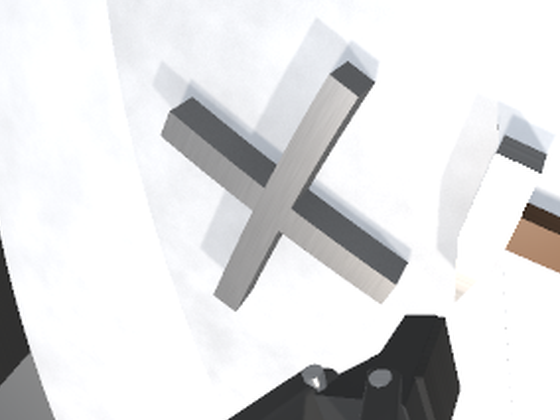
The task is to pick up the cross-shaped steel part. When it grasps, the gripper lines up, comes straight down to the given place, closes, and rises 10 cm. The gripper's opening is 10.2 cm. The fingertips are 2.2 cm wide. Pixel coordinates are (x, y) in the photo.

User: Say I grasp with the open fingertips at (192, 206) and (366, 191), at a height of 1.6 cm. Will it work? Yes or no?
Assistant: Yes
